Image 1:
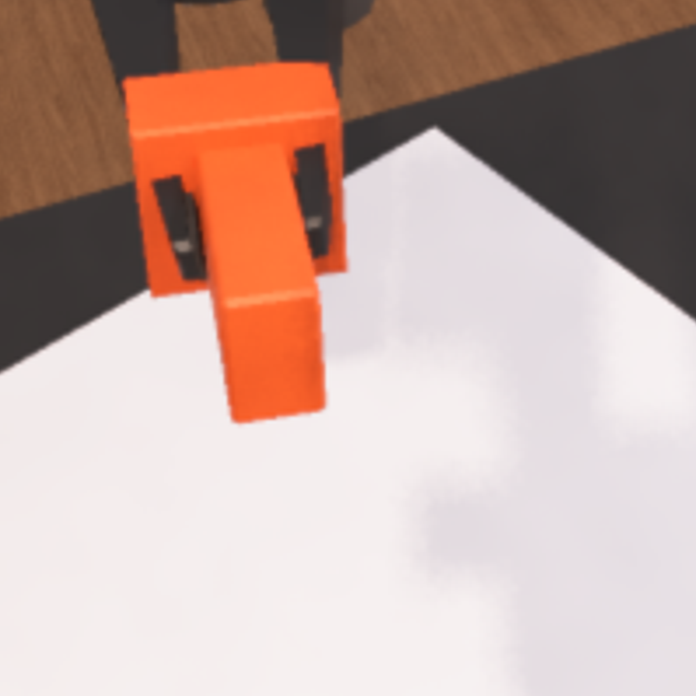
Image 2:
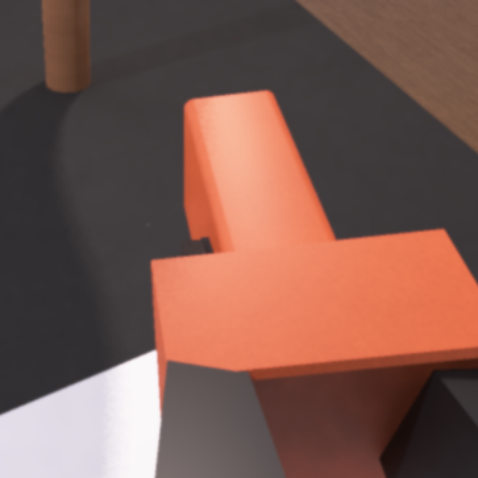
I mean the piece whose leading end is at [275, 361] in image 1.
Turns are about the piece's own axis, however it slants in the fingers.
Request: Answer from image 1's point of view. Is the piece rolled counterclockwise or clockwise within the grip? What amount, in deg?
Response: 6° clockwise
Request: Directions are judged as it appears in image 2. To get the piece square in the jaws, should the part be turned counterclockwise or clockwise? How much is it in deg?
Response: 6° clockwise
